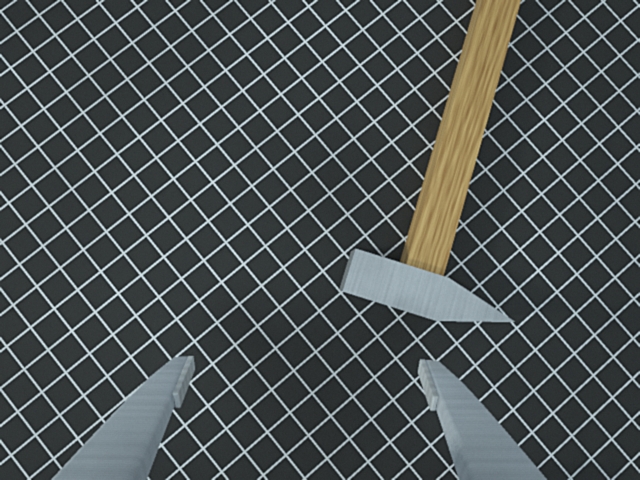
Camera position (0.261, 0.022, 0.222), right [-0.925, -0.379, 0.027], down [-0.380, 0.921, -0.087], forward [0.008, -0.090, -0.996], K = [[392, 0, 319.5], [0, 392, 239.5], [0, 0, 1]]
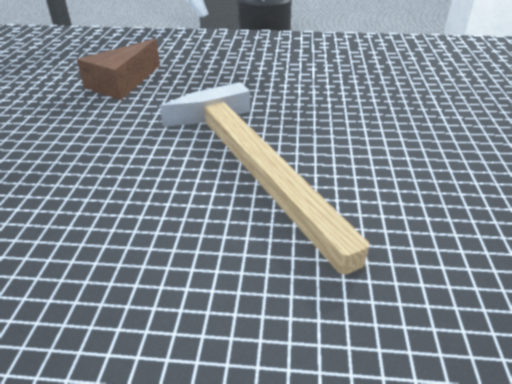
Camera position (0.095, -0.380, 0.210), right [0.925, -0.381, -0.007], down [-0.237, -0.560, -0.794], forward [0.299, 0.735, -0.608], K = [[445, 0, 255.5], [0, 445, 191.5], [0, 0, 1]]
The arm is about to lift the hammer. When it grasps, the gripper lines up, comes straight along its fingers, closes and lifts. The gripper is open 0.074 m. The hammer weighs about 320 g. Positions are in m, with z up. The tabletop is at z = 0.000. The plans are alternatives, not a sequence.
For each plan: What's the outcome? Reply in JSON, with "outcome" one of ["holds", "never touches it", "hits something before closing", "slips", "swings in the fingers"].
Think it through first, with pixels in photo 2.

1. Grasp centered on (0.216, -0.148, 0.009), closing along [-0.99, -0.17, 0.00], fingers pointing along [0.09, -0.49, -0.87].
Open fingertips: (247, 211) and (329, 177)
Their height above the table: 0.009 m
Way in: clear.
The fingers overlap it by 0.011 m from their tips.
Width at the pads: 0.021 m
Once gripped, the pads press on it about 5° from head-on.
Weight: about 320 g
Center of mass: (219, 112)
That's more twist than the pads can resist.
Answer: {"outcome": "swings in the fingers"}

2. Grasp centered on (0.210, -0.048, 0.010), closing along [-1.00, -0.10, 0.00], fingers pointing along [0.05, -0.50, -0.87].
Open fingertips: (196, 141) and (271, 122)
Their height above the table: 0.010 m
Way in: clear.
The fingers overlap it by 0.010 m from their tips.
Width at the pads: 0.019 m
Once gripped, the pads press on it head-on.
Weight: about 320 g
Center of mass: (219, 112)
The pads can hold that.
Answer: {"outcome": "holds"}

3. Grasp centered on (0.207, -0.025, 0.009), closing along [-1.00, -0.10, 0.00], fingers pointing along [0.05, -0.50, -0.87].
Open fingertips: (186, 131) and (258, 112)
Their height above the table: 0.009 m
Way in: clear.
The fingers overlap it by 0.011 m from their tips.
Width at the pads: 0.020 m
Once gripped, the pads press on it head-on.
Weight: about 320 g
Center of mass: (219, 112)
The pads can hold that.
Answer: {"outcome": "holds"}

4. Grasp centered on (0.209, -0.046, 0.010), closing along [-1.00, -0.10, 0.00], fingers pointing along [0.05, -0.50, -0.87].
Open fingertips: (195, 141) and (269, 121)
Their height above the table: 0.010 m
Way in: clear.
The fingers overlap it by 0.010 m from their tips.
Width at the pads: 0.020 m
Once gripped, the pads press on it head-on.
Weight: about 320 g
Center of mass: (219, 112)
The pads can hold that.
Answer: {"outcome": "holds"}

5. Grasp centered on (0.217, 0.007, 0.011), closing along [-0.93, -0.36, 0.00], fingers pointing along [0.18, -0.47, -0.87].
Open fingertips: (192, 116) and (249, 92)
Their height above the table: 0.011 m
Way in: a finger hits the hammer at (185, 101).
Answer: {"outcome": "hits something before closing"}

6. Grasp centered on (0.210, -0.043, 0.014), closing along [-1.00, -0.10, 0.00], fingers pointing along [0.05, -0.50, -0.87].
Open fingertips: (194, 135) and (269, 116)
Their height above the table: 0.014 m
Way in: clear.
The fingers overlap it by 0.006 m from their tips.
Width at the pads: 0.019 m
Once gripped, the pads press on it head-on.
Weight: about 320 g
Center of mass: (219, 112)
The pads can hold that.
Answer: {"outcome": "holds"}
